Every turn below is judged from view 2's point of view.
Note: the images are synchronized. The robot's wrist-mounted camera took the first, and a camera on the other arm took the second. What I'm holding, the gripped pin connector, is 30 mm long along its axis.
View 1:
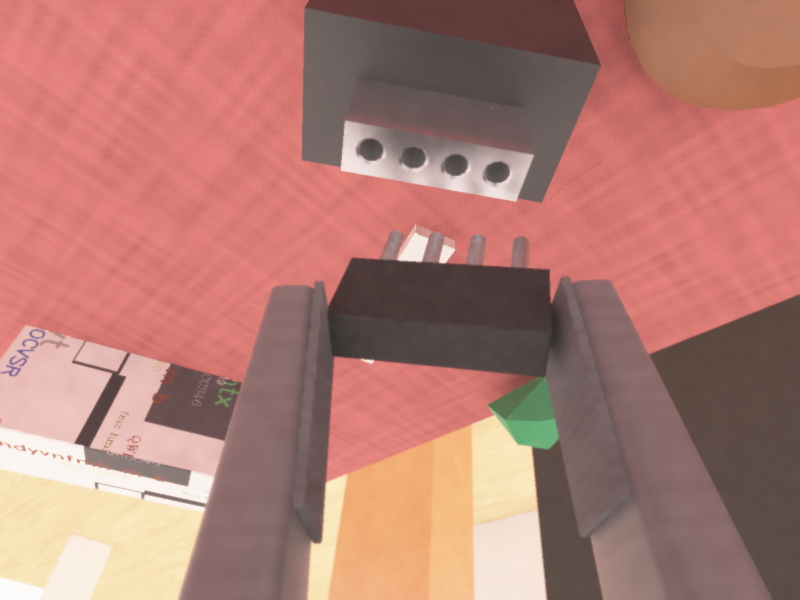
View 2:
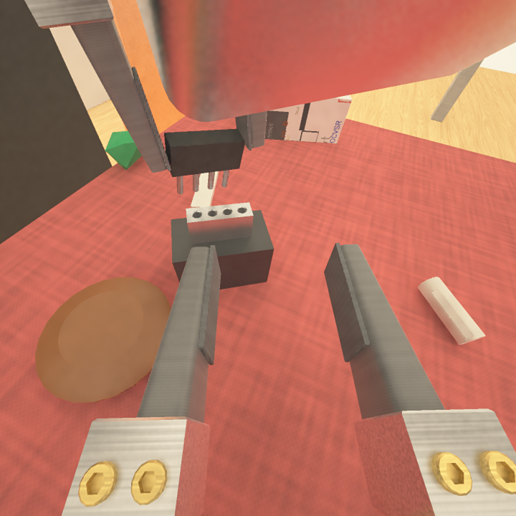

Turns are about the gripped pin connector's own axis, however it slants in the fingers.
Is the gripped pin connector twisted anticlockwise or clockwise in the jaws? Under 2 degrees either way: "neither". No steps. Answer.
anticlockwise
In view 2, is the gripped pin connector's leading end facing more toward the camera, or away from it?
away
